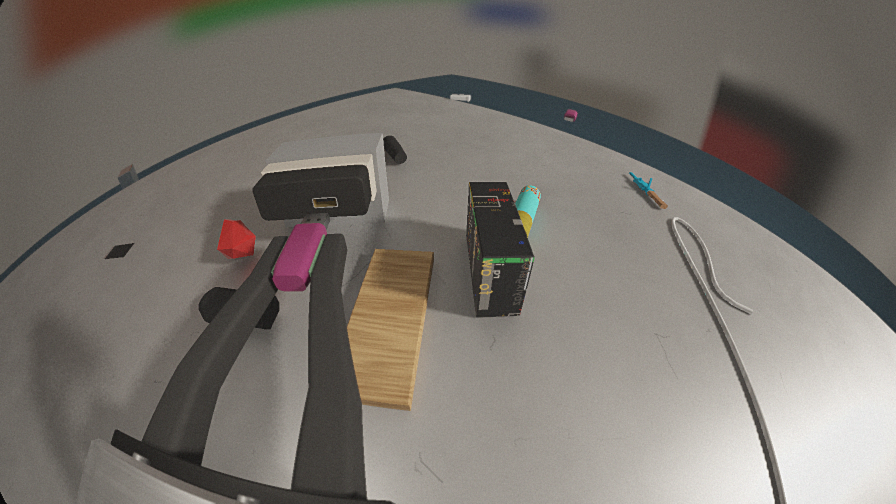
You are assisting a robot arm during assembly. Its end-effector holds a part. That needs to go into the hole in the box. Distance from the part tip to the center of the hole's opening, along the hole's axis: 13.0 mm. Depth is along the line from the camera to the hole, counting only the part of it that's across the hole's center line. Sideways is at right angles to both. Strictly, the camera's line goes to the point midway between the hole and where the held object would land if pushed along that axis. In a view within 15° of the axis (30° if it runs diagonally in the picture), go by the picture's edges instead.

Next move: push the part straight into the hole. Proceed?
Yes. It's lined up and straight, so slide it straight in.

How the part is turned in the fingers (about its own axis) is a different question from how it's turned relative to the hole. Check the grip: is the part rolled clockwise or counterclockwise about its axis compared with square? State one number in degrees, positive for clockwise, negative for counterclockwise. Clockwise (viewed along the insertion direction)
0.0

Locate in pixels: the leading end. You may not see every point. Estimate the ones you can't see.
(318, 217)

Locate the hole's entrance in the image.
(324, 202)

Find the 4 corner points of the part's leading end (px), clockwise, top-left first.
(305, 213), (328, 212), (330, 220), (307, 221)

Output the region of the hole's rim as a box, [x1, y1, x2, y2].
[312, 197, 337, 207]

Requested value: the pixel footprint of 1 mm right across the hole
1.9

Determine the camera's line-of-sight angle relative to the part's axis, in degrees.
38.4

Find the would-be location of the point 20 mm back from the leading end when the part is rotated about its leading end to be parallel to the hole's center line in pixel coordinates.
(305, 243)
